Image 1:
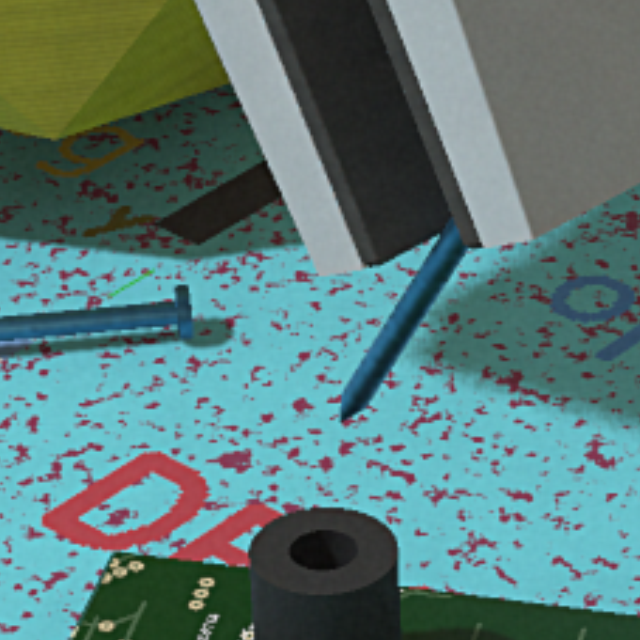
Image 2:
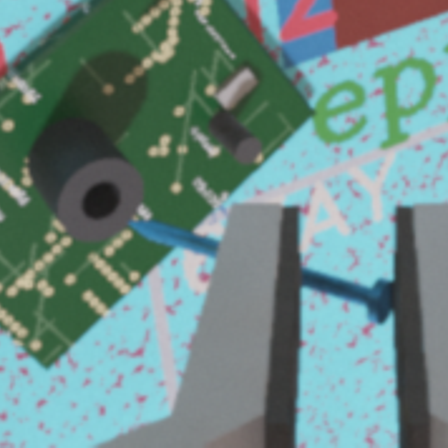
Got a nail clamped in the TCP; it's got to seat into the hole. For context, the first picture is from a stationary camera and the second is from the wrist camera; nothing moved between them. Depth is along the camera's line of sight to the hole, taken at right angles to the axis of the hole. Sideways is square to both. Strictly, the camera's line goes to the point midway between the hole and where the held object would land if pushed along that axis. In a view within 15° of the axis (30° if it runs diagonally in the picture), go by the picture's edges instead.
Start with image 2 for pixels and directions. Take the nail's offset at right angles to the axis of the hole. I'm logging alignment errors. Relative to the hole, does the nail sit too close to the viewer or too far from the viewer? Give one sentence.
It sits too close to the viewer.
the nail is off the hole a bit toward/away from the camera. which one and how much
toward, 2 mm
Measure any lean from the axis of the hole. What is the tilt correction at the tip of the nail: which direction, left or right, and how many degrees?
Right, 27°
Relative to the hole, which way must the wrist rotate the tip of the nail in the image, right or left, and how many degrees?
Right, 27 degrees
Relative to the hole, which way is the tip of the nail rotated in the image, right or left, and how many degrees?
Left, 27 degrees
